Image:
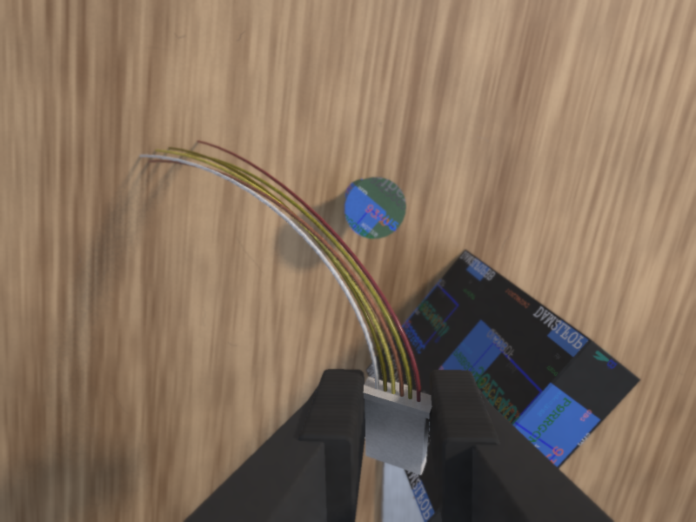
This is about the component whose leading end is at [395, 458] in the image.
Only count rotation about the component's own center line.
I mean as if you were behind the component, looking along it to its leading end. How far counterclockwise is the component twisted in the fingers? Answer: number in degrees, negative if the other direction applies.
-19
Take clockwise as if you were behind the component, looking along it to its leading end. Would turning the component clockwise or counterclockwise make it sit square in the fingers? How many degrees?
19° counterclockwise
